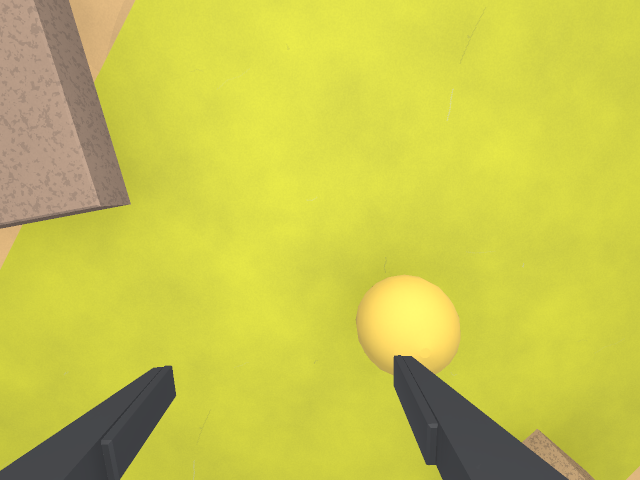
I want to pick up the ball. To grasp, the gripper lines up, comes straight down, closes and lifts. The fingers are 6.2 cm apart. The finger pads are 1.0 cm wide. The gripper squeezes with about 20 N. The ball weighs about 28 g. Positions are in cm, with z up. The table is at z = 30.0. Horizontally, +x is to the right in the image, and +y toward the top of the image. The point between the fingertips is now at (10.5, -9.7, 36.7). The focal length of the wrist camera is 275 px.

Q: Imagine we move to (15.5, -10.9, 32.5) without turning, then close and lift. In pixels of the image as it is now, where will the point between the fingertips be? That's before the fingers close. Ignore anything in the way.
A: (406, 336)

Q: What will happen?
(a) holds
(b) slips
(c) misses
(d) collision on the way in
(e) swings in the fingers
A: a

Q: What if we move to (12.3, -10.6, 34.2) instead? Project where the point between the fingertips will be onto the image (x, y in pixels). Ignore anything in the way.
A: (338, 351)

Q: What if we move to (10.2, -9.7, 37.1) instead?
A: (272, 385)
